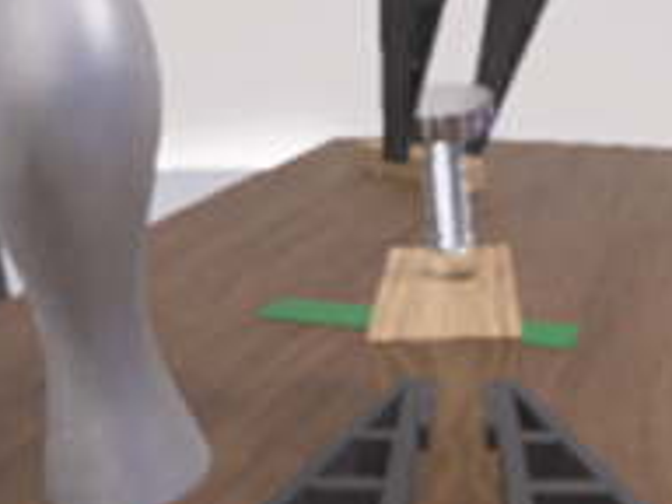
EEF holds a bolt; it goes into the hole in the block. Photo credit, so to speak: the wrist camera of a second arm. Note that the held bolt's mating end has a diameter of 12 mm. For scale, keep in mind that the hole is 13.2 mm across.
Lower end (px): (451, 245)
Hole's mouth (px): (452, 272)
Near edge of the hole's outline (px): (452, 279)
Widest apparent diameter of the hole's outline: 44 px
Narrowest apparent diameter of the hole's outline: 14 px
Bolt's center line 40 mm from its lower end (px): (439, 117)
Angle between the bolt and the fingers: 18°
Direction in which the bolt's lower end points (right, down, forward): [0.07, 0.79, 0.61]
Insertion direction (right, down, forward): [0.03, 0.89, 0.45]
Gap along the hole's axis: 8.2 mm
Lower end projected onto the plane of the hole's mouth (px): (452, 272)
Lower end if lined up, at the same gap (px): (451, 245)
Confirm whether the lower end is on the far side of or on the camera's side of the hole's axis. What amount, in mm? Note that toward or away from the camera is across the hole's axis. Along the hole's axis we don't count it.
Unclear from this view: somewhere between 10.0 mm to the camera's side and 3.0 mm to the far side. A closer look or another angle would help.
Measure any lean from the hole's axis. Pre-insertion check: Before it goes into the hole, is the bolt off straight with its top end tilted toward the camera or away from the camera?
Its top end is tilted 11° toward the camera.
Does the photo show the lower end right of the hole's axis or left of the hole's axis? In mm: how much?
0.0 mm
